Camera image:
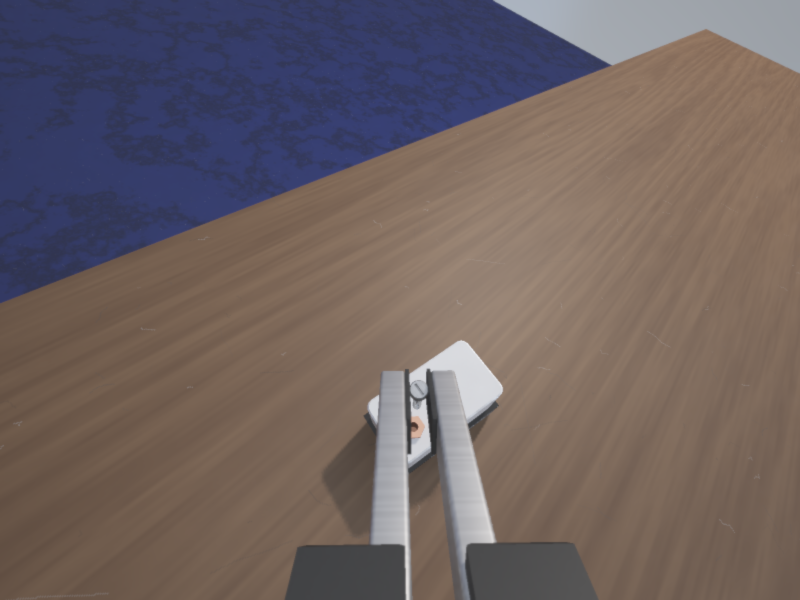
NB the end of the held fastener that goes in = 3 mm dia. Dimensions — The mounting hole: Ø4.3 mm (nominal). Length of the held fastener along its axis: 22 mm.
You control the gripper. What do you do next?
It's lined up and straight, so guide it straight in.
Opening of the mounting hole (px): [413, 426]
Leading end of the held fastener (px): [416, 405]
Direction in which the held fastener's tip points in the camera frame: [0.01, 0.47, 0.88]
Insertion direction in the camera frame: [0.00, 0.47, 0.88]
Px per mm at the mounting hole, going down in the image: 2.3
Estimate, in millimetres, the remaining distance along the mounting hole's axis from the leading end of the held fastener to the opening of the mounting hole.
Hard to tell when looking along the axis: about 39 to 58 mm. A side view would settle it.
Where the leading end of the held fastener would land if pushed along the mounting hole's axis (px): [413, 426]
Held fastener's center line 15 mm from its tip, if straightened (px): [418, 394]
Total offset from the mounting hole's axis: 0.1 mm
